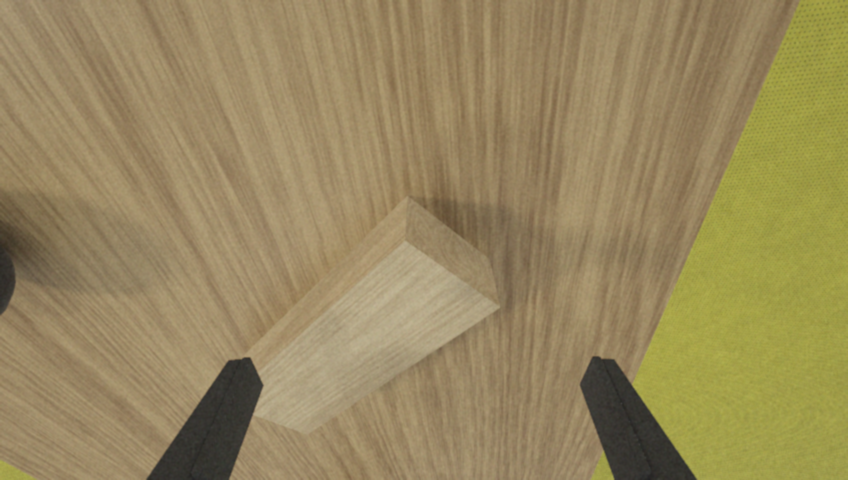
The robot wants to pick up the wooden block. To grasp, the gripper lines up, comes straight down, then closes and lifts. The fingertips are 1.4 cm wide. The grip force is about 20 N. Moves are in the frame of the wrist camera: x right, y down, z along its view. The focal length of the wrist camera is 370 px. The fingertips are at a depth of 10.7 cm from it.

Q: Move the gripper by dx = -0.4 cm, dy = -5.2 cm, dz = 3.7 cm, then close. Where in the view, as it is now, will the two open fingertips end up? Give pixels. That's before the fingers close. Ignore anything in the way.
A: [291, 203] and [533, 203]

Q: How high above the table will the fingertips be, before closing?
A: 1.5 cm

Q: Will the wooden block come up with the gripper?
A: No.

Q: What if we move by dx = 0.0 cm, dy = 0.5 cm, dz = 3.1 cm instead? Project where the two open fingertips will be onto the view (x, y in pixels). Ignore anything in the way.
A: [295, 355] and [548, 354]

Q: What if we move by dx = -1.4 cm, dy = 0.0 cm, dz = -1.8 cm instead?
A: [167, 397] and [558, 395]

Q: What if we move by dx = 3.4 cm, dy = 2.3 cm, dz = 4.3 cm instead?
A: [390, 391] and [623, 391]

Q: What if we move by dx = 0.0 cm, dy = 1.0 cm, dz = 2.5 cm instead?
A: [290, 373] and [554, 372]
